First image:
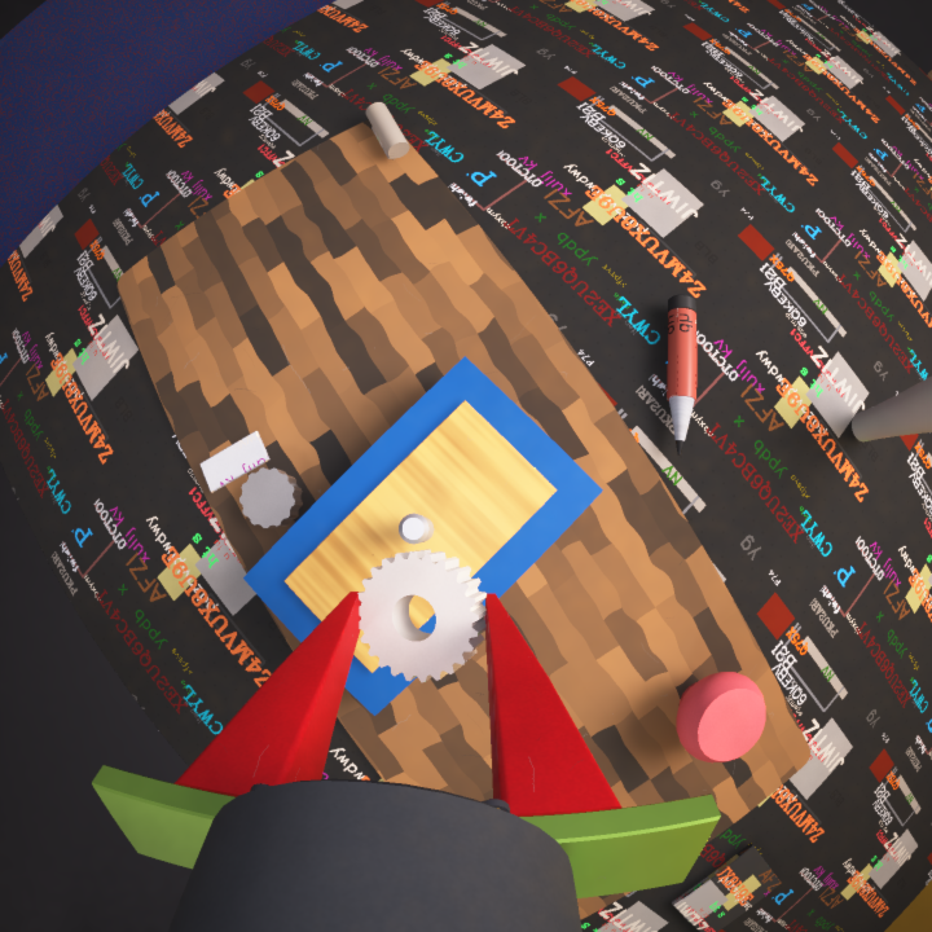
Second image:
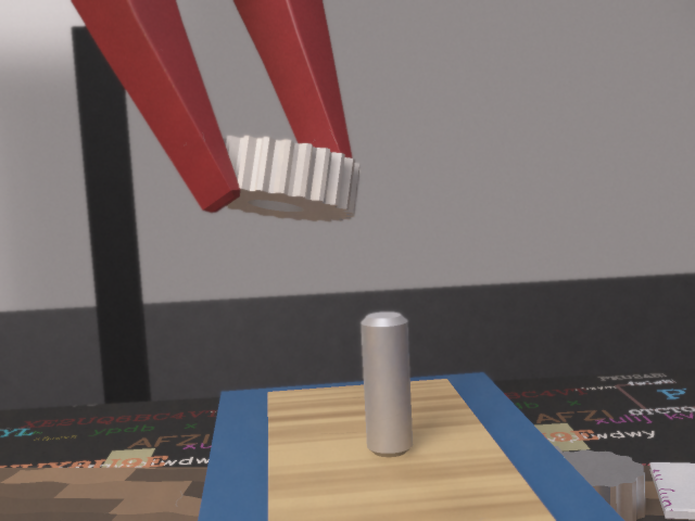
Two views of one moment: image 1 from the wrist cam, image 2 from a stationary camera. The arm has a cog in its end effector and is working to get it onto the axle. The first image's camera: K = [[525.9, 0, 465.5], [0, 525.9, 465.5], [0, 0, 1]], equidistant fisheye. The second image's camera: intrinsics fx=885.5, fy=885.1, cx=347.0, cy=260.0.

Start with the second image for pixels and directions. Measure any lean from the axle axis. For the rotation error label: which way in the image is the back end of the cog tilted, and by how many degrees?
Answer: Right, 10°

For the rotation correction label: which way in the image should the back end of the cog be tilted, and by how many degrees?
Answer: Left, 10°

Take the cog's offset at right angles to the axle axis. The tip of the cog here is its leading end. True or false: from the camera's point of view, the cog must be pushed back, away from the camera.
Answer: False

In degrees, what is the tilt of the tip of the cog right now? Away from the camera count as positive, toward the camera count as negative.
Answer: -14°

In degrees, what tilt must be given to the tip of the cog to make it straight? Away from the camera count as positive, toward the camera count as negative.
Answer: +14°

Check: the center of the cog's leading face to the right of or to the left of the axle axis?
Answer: Left

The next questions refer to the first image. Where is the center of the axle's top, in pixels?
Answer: (413, 528)

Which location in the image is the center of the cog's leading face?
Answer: (429, 611)

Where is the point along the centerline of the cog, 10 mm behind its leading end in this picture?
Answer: (416, 617)

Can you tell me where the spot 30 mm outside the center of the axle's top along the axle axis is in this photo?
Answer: (403, 528)

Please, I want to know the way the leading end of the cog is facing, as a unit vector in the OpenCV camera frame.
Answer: [0.30, 0.10, 0.95]

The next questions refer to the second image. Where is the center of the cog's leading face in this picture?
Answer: (275, 206)

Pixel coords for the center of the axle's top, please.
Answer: (383, 315)

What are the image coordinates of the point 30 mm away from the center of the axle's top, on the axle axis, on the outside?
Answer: (378, 188)

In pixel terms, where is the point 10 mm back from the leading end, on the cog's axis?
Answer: (281, 166)

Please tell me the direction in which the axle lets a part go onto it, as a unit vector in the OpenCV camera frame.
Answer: [0.05, 0.99, 0.14]

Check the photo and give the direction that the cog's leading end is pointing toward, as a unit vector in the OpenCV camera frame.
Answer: [-0.13, 0.99, -0.11]

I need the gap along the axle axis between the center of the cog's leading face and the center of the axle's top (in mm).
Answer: 26.3

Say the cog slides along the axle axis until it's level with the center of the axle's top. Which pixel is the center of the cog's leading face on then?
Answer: (282, 311)

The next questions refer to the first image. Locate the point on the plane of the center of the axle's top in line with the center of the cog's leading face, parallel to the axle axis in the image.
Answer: (434, 600)

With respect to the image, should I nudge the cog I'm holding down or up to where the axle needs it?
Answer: up

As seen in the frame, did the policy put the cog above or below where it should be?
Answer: Below
